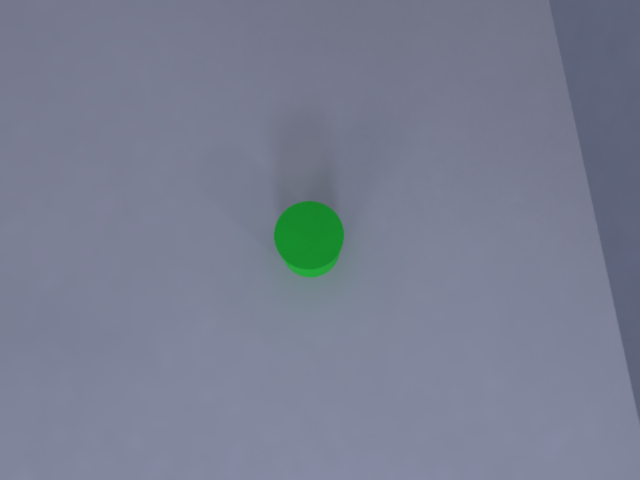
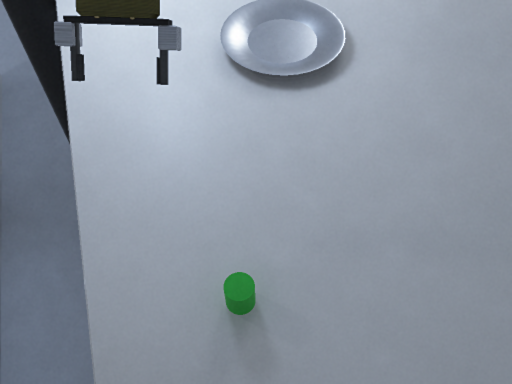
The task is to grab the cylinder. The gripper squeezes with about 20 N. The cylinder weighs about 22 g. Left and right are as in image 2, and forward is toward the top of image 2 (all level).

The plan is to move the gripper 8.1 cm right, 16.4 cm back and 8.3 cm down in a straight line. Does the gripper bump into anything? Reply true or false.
false
